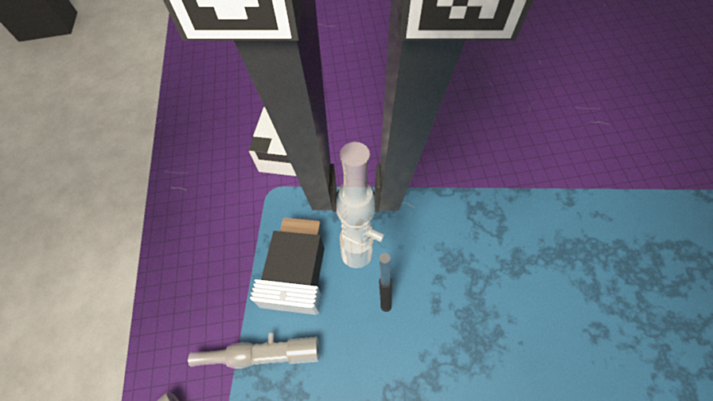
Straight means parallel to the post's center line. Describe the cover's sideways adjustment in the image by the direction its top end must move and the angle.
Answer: Left, 3°

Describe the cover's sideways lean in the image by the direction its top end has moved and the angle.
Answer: Right, 3°

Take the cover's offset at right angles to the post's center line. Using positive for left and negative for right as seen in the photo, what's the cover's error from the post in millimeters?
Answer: +13 mm

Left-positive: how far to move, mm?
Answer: -13 mm
